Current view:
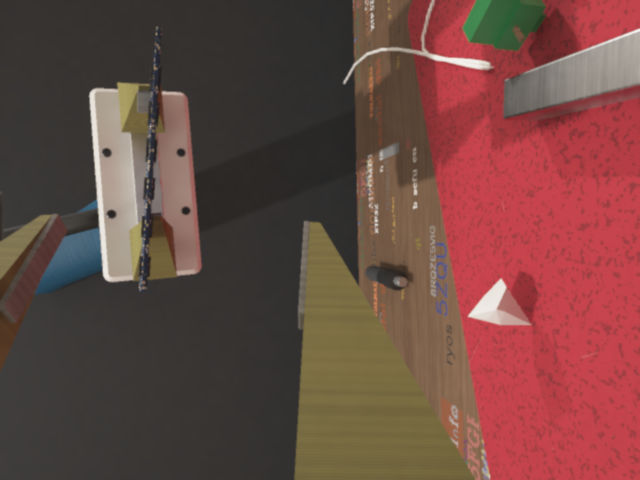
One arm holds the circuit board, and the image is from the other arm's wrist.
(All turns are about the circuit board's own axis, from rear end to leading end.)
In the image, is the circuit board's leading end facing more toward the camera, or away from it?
toward

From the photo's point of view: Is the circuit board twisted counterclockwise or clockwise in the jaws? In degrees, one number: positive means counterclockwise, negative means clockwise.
-7
